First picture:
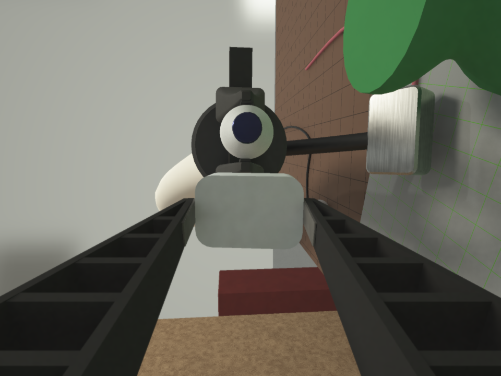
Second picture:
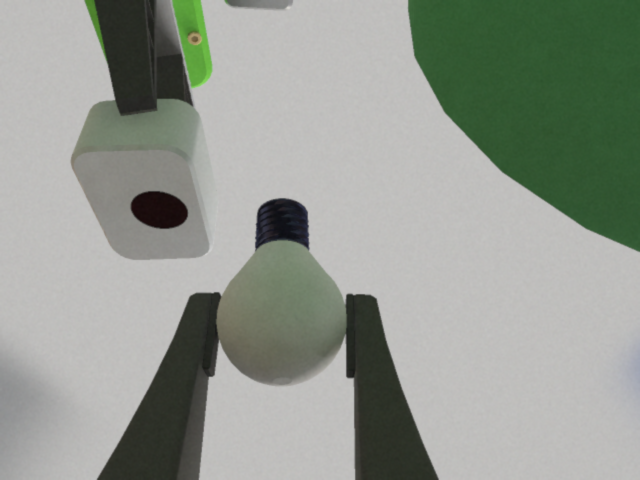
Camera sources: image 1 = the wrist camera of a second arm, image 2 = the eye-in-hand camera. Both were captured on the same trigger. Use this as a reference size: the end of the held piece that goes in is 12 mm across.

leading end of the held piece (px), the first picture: (247, 127)
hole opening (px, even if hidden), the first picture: (250, 198)
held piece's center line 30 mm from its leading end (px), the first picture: (246, 132)
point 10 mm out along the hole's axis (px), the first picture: (251, 194)
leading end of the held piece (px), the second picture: (282, 213)
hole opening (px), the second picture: (159, 210)
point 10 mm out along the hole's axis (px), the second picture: (152, 245)
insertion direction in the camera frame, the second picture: [-0.05, -0.77, 0.64]
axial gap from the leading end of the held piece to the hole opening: 0.5 mm
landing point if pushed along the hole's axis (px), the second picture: (282, 212)
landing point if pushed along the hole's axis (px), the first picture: (247, 127)

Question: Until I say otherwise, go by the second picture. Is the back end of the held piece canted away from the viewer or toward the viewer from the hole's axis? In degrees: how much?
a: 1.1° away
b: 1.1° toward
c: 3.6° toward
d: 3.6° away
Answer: d
